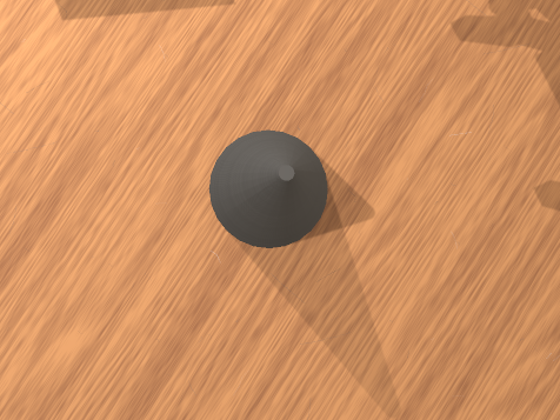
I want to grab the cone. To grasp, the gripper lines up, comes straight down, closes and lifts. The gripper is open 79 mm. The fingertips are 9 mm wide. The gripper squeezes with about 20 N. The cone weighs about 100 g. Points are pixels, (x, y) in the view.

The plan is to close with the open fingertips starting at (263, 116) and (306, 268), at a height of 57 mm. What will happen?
It's held firmly, and lifts cleanly.
